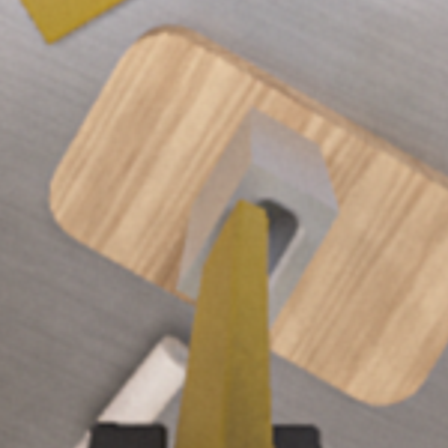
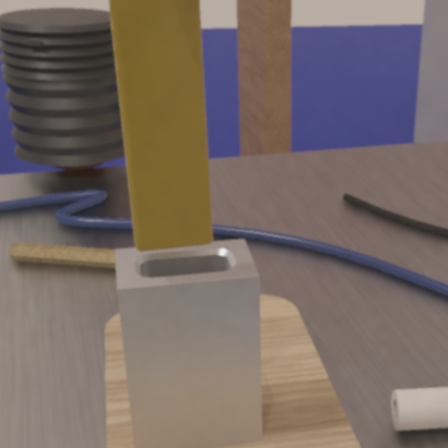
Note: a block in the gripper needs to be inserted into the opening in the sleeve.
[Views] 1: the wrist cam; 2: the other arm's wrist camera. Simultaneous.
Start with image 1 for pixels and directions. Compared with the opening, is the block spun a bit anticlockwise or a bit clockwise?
anticlockwise

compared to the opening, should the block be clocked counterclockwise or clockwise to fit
clockwise

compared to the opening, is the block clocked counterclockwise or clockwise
counterclockwise

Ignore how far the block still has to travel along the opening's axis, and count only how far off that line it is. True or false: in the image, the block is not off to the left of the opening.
False

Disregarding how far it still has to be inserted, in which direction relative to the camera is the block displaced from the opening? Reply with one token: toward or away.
toward

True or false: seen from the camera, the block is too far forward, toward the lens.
True

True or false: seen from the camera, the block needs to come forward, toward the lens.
False
